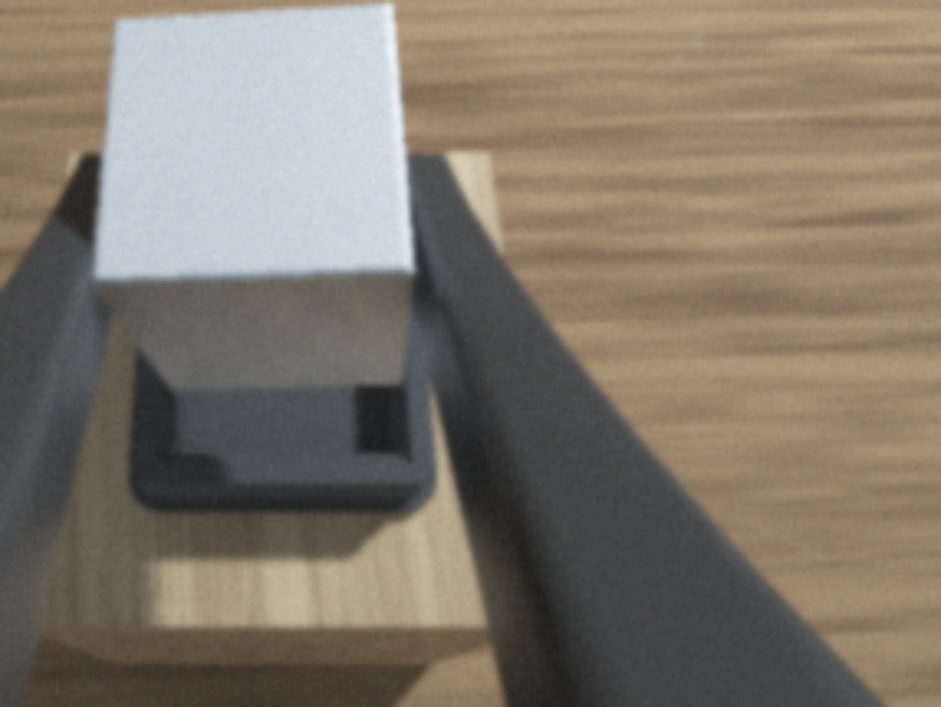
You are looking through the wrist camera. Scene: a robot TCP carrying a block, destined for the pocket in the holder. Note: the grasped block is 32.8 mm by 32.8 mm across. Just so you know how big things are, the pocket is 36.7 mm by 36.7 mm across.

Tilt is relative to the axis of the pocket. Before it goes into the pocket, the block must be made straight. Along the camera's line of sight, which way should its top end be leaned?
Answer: Away from the camera
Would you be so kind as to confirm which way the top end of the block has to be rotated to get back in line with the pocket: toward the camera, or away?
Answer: Away
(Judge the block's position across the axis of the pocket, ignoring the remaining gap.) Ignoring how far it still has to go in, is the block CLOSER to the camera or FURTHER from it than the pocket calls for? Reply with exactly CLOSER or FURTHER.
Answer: FURTHER
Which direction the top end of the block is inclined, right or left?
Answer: It is inclined to the left.
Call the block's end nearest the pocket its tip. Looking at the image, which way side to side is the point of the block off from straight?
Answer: Right
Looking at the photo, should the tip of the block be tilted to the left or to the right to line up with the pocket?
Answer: To the left.
